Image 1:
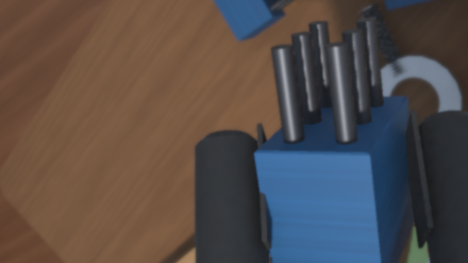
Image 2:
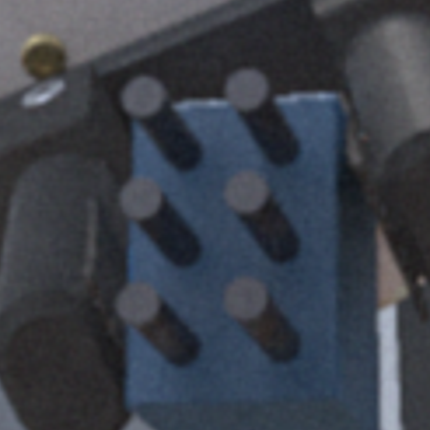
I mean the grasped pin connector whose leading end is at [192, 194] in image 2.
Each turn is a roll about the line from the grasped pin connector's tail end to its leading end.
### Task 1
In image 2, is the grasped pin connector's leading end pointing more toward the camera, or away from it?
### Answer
toward
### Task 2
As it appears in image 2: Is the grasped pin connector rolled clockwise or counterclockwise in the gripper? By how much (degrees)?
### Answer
20 degrees clockwise
